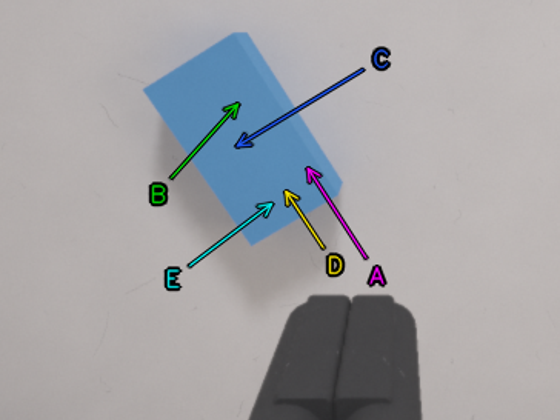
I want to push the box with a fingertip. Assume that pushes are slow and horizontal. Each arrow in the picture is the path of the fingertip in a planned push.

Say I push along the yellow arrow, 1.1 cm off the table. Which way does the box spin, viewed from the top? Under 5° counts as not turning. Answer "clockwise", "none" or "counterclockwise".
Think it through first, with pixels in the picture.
The push goes from (323, 247) to (286, 191).
In the picture, it goes mostly up.
The center of mass is at (249, 139).
The push's line passes through the center of mass.
Pushing up, through the center of mass, slides it with almost no turn.
Answer: none
